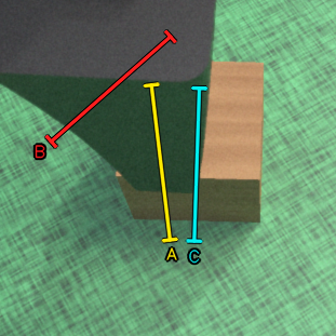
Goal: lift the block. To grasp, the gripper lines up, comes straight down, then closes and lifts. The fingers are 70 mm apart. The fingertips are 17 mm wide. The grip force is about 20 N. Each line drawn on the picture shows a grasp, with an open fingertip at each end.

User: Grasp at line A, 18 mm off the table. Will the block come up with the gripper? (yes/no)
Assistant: yes
